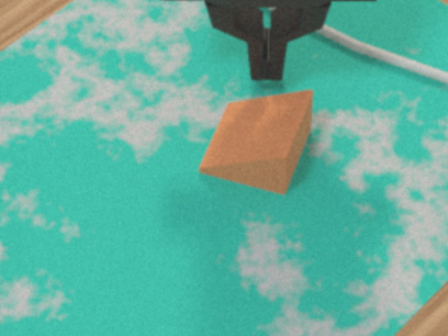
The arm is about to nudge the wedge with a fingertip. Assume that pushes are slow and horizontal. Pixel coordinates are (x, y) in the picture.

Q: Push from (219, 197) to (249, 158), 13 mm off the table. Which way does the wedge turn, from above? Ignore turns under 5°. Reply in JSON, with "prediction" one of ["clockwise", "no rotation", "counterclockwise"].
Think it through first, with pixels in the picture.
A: In the picture, it goes mostly up.
The center of mass is at (267, 140).
The push's line passes through the center of mass.
Pushing up, through the center of mass, slides it with almost no turn.
Answer: {"prediction": "no rotation"}
